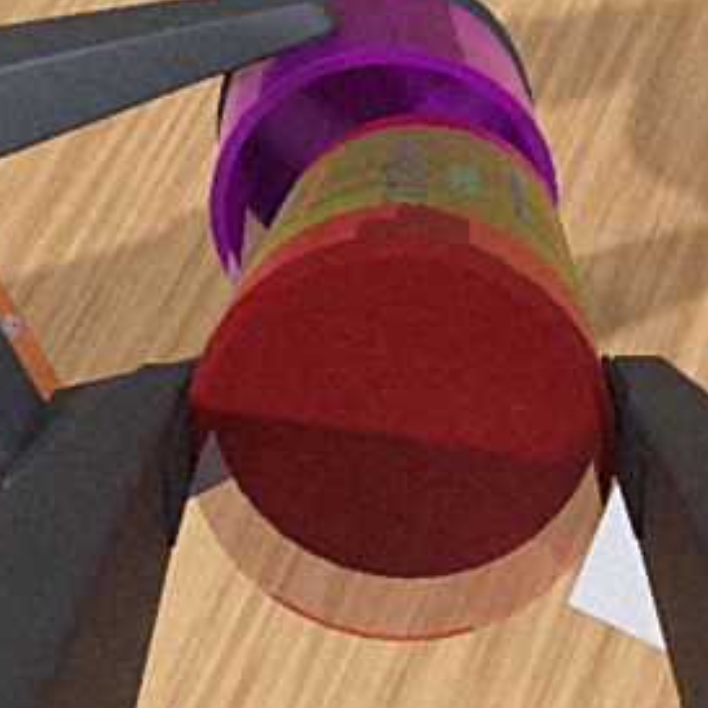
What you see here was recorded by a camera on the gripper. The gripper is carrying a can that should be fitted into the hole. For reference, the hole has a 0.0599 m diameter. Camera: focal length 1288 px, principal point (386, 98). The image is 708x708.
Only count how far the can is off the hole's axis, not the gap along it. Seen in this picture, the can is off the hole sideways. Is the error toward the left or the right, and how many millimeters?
Toward the right, 6 mm
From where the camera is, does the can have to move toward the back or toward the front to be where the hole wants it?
front
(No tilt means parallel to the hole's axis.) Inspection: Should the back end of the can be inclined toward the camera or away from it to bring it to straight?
The back end should be inclined 13° away from the camera.
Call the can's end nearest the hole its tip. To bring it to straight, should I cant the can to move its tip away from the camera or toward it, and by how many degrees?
Tip toward the camera, 13°
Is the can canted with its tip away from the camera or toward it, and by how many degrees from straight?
Tip away from the camera, 13°
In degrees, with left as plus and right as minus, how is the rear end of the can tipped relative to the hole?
+5°
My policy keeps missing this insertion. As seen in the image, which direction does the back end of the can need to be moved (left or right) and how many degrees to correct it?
Right, 5 degrees
